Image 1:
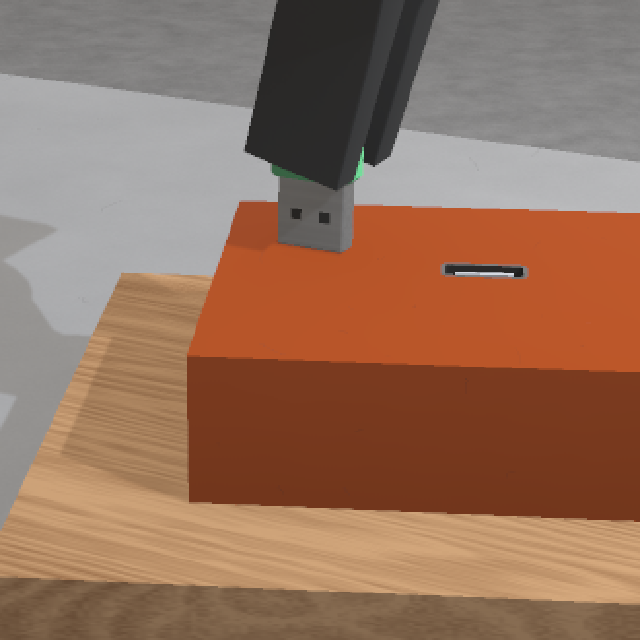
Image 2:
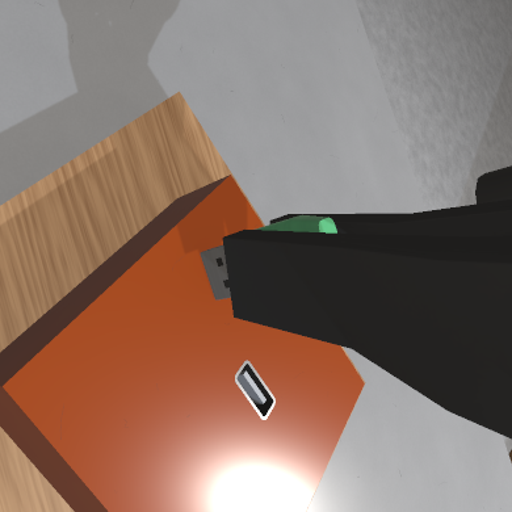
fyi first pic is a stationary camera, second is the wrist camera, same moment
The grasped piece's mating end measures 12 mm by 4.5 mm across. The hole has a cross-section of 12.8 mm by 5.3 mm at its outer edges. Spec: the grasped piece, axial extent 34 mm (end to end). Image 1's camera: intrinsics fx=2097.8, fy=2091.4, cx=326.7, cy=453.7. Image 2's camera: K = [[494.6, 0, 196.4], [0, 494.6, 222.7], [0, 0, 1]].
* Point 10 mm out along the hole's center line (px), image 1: [487, 212]
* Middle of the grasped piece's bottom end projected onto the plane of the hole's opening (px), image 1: [314, 246]
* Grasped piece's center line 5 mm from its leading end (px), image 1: [315, 216]
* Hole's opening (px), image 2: [255, 390]
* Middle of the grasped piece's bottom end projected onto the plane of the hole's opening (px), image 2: [212, 274]
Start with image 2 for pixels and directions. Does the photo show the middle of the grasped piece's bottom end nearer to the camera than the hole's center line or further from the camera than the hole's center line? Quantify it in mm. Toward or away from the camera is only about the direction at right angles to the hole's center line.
10.1 mm nearer
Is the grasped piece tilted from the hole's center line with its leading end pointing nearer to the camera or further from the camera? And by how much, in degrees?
1.8° nearer
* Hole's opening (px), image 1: [484, 270]
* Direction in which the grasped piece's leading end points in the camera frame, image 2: [-0.65, 0.23, 0.72]
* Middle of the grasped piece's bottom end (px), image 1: [314, 245]
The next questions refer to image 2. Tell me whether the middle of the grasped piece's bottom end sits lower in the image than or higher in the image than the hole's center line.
Higher
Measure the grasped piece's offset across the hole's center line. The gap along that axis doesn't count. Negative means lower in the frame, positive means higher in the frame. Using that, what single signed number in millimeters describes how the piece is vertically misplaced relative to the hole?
+28.2 mm
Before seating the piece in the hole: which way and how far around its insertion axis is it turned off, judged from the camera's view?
clockwise 20.5°
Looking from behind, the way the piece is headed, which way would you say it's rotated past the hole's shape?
Clockwise.
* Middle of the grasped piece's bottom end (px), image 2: [213, 274]
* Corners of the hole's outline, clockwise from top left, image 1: [445, 264], [523, 266], [523, 277], [445, 274]
